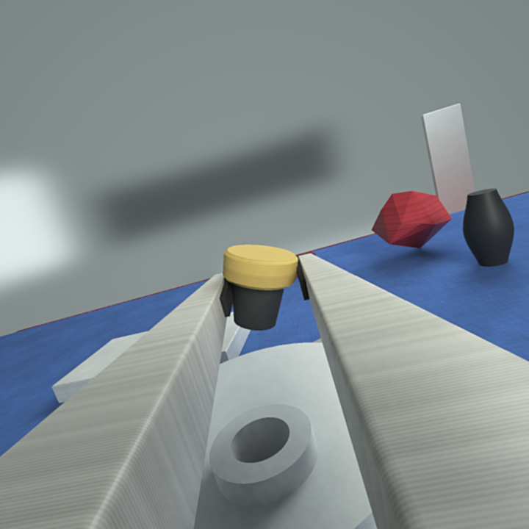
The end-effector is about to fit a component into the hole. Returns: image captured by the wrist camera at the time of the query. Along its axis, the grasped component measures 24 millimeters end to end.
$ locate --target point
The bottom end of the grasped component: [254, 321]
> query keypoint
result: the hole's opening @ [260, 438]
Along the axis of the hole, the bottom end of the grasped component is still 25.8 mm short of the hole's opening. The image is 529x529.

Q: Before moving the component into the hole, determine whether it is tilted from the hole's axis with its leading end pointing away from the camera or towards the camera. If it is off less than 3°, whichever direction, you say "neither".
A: Away
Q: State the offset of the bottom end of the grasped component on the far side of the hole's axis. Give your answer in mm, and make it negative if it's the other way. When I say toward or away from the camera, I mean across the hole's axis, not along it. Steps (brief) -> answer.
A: Leading end at [254, 321], hole at [260, 438]
Gap along the axis ≈ 25.8 mm
Pushed straight in, it lands at [275, 387]
Its miss has a component of 41.0 px away from the camera
Scale that way ≈ 1.86 px/mm
Offset = 41.0 / 1.86 = 22.0 mm
So: +22.0
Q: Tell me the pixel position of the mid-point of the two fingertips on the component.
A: [264, 271]
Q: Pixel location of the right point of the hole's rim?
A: [288, 427]
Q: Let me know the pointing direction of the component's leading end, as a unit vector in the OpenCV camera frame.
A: [-0.10, 0.96, 0.25]
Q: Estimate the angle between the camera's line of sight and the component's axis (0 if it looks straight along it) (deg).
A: 66
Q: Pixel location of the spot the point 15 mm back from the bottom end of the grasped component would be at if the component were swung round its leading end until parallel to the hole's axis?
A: [241, 279]
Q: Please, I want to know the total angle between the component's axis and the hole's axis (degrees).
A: 22
